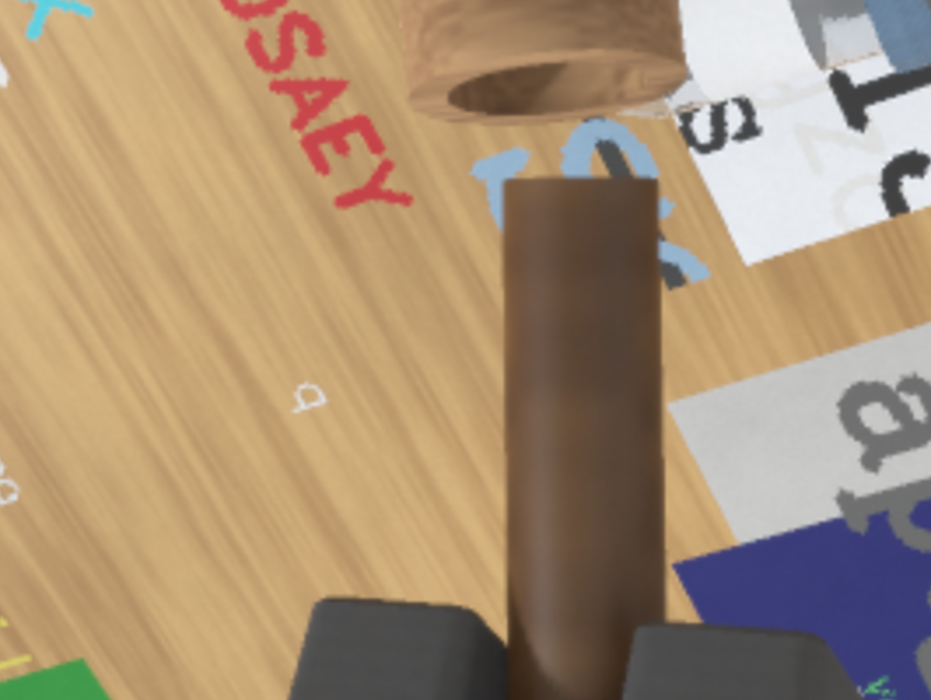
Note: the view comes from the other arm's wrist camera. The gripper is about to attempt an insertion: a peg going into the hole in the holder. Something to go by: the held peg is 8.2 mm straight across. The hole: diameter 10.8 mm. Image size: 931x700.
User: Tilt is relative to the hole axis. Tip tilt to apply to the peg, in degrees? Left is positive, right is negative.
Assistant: +5°
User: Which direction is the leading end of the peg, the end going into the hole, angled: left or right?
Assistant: right
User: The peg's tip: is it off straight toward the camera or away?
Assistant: Toward, by 10°.
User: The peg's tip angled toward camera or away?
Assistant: toward
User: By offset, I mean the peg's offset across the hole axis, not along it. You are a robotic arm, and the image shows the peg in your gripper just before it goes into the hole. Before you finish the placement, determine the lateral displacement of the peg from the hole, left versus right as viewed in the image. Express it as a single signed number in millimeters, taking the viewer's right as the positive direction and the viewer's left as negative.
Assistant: +1.2 mm
